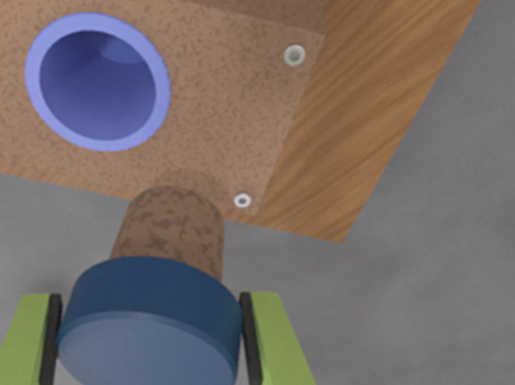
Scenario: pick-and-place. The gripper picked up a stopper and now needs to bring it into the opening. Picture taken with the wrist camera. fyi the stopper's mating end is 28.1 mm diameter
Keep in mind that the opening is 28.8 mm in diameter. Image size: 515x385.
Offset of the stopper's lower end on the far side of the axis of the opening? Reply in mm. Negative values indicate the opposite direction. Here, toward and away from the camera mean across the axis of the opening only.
21.3
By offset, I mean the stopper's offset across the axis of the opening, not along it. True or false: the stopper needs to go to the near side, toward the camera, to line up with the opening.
True
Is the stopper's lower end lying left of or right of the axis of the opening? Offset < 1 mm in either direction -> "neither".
Right
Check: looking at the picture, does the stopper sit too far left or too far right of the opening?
Too far right
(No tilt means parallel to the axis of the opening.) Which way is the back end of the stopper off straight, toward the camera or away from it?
Away from the camera, by 5°.
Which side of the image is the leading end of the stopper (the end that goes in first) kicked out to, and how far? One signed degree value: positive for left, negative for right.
-2°
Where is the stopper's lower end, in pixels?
(175, 223)
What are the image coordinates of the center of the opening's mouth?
(97, 89)
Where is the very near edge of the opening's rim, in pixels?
(106, 32)
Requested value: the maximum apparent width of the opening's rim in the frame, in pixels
123 px
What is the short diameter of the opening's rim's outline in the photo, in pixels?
104 px
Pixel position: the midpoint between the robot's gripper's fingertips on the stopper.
(150, 298)
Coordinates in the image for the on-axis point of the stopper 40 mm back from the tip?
(147, 355)
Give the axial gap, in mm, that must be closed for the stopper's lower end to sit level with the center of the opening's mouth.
16.5 mm
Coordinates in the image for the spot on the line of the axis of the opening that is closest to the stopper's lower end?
(84, 127)
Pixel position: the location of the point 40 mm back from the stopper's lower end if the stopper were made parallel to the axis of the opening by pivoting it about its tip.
(157, 348)
